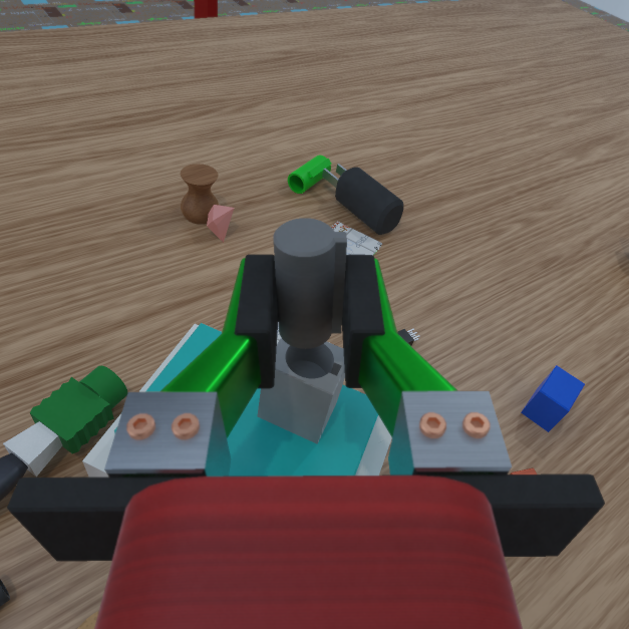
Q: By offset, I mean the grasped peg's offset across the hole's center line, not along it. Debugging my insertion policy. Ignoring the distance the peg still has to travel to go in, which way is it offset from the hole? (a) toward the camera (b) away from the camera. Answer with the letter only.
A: a

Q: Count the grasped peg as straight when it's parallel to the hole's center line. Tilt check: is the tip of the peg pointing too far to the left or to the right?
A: right

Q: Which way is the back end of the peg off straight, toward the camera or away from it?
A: Away from the camera, by 1.8°.

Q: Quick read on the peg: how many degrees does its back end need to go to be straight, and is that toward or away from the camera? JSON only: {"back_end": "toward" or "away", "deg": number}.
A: {"back_end": "toward", "deg": 1.8}

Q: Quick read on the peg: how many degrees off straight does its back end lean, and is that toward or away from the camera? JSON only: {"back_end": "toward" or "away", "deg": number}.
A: {"back_end": "away", "deg": 1.8}

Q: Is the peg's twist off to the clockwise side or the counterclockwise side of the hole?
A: counterclockwise

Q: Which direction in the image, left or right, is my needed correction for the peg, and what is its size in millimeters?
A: Right, 3.1 mm
